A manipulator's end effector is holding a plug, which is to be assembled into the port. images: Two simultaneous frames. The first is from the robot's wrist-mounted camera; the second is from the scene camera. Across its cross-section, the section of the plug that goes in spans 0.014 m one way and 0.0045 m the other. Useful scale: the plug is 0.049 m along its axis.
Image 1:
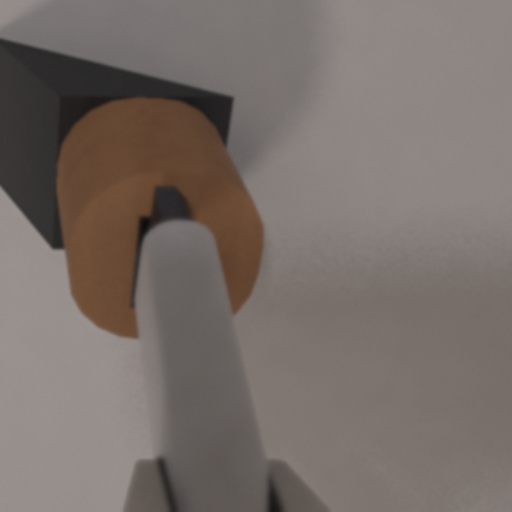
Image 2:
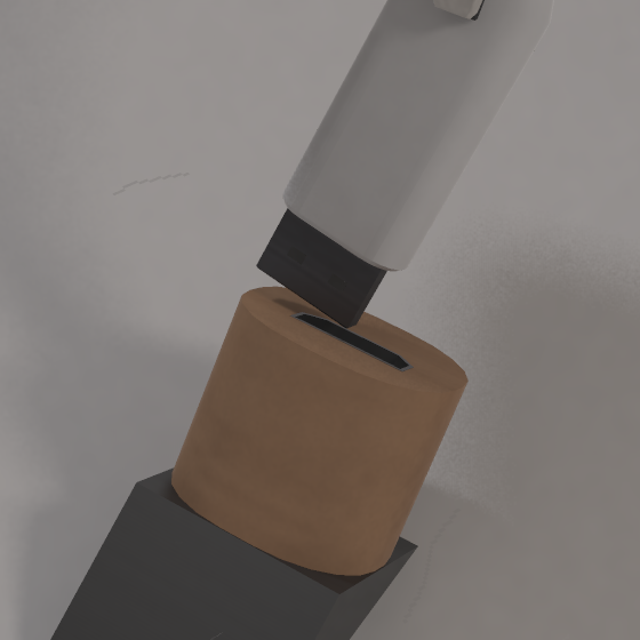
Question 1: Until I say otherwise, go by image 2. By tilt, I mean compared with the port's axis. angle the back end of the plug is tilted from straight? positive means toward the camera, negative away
+5.0°
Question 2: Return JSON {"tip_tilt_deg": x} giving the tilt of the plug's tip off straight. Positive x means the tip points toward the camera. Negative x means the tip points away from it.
{"tip_tilt_deg": -5.0}
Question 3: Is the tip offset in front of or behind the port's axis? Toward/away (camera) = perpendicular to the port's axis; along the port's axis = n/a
Behind
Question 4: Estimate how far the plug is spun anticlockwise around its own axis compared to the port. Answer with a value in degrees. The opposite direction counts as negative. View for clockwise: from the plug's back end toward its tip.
0.0
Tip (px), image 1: (165, 225)
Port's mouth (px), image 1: (156, 263)
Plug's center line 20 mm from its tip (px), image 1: (184, 333)
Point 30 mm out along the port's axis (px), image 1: (199, 411)
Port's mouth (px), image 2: (354, 340)
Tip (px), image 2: (308, 295)
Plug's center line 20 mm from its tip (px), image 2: (386, 155)
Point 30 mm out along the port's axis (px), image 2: (451, 109)
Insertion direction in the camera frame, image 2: [-0.33, 0.88, 0.35]
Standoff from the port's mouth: 2.4 mm
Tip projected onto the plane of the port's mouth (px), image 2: (300, 313)
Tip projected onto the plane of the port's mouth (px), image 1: (162, 216)
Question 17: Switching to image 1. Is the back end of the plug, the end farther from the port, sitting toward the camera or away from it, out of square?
Away from it
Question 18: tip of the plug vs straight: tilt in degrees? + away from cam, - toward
-6.8°
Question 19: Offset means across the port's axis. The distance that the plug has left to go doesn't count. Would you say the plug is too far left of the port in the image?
No
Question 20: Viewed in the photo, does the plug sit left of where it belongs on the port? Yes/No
No
